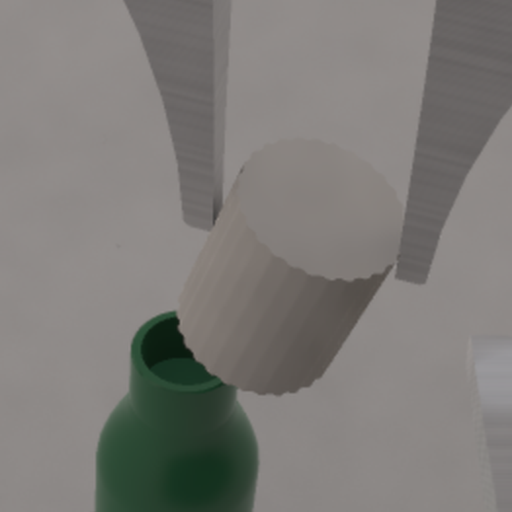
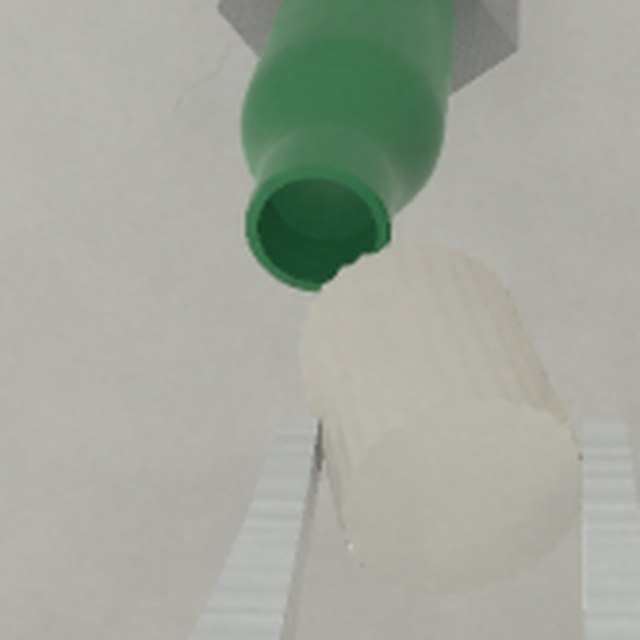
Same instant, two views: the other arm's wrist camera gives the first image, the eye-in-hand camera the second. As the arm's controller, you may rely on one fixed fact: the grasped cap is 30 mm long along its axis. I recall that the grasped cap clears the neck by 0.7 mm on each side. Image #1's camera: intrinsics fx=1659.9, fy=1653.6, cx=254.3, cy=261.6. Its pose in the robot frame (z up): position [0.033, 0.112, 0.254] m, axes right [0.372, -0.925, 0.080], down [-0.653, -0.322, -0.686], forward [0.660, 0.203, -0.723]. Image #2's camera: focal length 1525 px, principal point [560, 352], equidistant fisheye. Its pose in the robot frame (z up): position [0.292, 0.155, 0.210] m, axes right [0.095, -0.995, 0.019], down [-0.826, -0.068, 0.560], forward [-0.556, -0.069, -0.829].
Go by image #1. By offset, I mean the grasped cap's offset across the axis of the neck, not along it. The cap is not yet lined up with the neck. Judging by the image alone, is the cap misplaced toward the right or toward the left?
Toward the right
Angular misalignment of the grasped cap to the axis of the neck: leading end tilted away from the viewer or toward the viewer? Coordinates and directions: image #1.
away
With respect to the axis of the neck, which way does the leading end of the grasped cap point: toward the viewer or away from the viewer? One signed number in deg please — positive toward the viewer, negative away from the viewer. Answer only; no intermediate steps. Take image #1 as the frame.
-4
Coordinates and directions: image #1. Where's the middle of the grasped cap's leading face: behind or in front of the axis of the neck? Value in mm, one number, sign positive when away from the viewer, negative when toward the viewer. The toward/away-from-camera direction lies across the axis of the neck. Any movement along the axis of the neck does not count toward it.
-7.6
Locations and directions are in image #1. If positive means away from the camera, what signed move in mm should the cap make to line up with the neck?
+7.6 mm
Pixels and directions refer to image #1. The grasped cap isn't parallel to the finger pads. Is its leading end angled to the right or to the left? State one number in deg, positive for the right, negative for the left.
-16
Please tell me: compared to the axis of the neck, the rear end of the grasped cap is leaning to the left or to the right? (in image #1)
right
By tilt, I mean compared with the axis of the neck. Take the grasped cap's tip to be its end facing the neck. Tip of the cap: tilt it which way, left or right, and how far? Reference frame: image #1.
14° to the right
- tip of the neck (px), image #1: [186, 349]
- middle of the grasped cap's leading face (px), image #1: [256, 325]
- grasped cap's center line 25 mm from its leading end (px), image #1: [311, 227]
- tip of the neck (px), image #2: [317, 231]
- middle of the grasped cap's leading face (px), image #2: [408, 338]
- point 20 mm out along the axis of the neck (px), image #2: [296, 319]
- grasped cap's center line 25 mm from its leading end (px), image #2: [455, 472]
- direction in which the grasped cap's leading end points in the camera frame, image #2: [-0.27, -0.55, 0.79]
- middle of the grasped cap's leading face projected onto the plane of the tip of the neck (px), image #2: [416, 265]
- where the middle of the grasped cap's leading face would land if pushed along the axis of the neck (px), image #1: [248, 392]
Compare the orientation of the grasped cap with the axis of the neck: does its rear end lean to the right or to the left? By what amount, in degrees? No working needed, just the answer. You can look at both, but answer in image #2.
right, 14°
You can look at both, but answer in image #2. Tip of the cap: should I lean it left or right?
Right.
